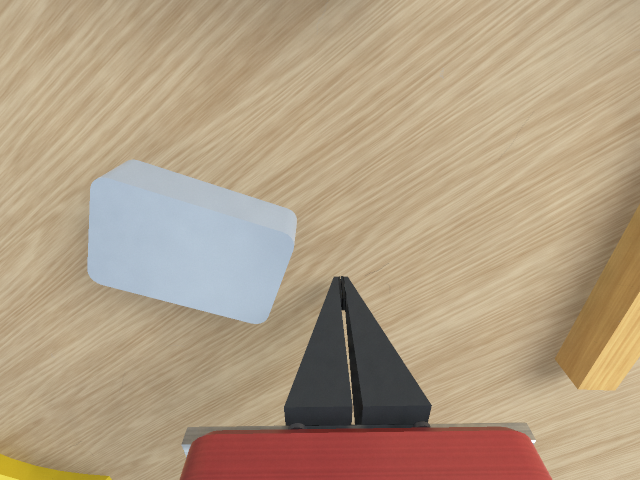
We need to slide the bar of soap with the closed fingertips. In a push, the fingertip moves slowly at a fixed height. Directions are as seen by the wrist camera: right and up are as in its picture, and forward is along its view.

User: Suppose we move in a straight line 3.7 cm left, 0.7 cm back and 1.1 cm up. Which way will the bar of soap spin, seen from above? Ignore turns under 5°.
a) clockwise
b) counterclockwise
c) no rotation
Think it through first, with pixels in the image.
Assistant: The push goes from [340, 281] to [265, 260].
In the image, it goes mostly left.
The center of mass is at [197, 245]. Projected to the push's height, it's at [200, 240].
The push's line passes through the center of mass.
Pushing left, through the center of mass, slides it with almost no turn.
Answer: c

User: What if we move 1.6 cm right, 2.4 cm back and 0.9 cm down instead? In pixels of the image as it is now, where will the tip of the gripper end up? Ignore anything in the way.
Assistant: [380, 308]

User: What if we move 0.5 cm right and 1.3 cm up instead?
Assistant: [349, 257]

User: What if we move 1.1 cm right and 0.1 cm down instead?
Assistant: [361, 283]
